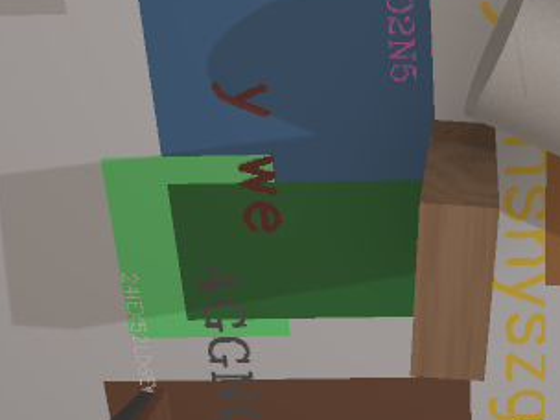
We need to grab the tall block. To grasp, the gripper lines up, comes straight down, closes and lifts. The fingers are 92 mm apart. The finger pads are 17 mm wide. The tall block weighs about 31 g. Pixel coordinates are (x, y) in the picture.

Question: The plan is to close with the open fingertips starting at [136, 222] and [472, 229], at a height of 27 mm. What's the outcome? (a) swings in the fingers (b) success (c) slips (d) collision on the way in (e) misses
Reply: d
